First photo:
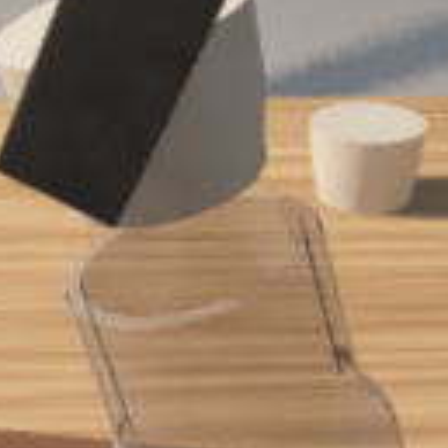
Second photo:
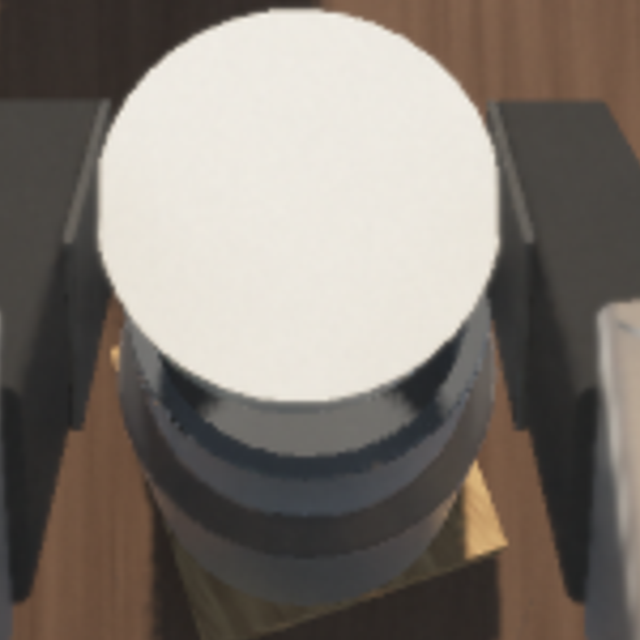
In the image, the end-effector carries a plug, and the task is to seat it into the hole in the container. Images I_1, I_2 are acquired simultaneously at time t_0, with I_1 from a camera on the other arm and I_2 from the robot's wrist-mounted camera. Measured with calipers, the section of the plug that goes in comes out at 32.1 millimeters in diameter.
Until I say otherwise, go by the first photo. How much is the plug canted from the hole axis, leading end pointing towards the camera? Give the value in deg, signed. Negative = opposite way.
0
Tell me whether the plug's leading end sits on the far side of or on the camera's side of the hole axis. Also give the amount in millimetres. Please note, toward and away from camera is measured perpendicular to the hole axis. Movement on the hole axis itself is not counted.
1.3 mm to the camera's side
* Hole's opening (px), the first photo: (191, 253)
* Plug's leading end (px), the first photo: (167, 180)
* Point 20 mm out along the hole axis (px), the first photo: (150, 123)
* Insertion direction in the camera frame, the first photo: [0.26, 0.82, 0.51]
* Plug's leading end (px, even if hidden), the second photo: (295, 267)
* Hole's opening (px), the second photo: (308, 295)
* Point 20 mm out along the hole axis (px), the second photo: (309, 241)
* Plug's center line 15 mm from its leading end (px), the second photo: (297, 226)
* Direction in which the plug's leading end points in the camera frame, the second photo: [-0.01, 0.29, 0.96]
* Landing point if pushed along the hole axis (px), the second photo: (295, 298)
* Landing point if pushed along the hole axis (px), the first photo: (191, 257)
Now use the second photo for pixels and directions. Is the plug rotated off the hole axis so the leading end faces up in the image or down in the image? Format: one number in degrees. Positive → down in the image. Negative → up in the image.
-1
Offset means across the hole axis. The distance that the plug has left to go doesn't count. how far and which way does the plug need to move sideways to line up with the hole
1.2 mm right
